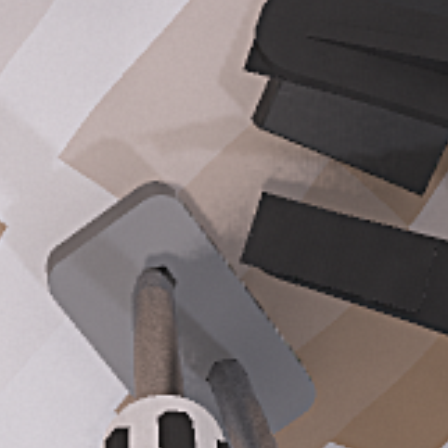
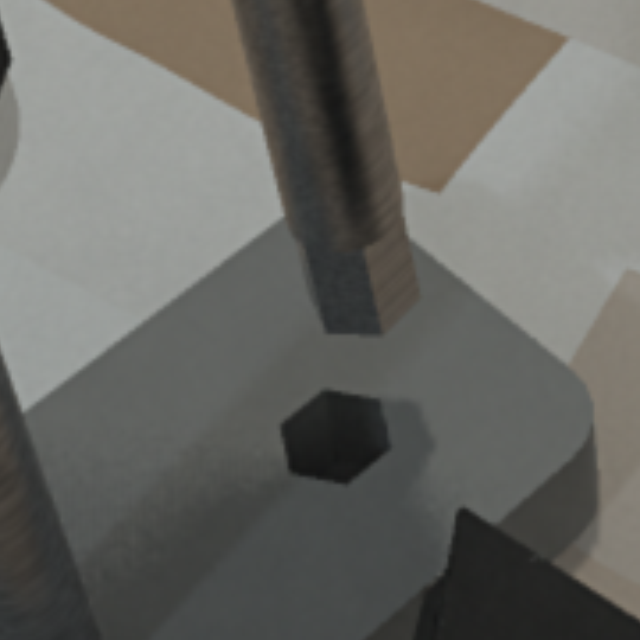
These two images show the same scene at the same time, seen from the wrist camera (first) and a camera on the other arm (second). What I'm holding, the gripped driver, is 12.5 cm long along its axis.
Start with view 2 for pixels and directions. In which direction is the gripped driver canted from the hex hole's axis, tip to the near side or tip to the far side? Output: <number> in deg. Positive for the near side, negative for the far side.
5
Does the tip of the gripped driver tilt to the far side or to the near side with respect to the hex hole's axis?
Near side
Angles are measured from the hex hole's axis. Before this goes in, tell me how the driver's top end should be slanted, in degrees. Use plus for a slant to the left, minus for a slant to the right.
-2°
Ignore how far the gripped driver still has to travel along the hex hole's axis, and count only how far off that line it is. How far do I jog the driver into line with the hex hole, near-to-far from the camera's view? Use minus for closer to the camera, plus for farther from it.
-2.0 mm
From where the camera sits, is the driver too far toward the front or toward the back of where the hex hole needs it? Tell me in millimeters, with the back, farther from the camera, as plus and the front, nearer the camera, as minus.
+2.0 mm
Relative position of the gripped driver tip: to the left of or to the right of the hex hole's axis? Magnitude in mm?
4.0 mm right
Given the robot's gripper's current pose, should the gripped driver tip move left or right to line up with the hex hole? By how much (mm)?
4.0 mm left
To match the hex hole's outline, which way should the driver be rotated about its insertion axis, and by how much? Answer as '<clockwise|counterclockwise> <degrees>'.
clockwise 7
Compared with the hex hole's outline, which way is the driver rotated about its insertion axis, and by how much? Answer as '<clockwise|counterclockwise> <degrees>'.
counterclockwise 7
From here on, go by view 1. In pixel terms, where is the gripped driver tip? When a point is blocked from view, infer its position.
(152, 288)
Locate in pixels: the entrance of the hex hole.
(156, 284)
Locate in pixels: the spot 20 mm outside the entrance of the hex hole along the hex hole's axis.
(167, 317)
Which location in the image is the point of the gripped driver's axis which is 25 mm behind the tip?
(155, 337)
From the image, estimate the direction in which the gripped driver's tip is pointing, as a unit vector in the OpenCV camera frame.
[0.00, -0.45, 0.89]
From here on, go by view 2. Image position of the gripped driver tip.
(365, 300)
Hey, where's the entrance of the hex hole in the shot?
(335, 436)
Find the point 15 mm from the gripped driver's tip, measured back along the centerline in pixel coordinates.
(333, 159)
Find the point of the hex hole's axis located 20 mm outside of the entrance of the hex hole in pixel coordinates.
(303, 278)
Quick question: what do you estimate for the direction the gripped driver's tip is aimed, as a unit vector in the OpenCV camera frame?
[0.04, 0.73, 0.68]
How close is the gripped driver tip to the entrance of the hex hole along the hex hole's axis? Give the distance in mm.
13.3 mm
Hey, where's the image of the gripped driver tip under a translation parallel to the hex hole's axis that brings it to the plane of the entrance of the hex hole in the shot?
(384, 403)
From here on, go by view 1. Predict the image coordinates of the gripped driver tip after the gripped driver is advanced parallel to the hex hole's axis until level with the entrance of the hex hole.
(145, 267)
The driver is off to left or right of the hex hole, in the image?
Left
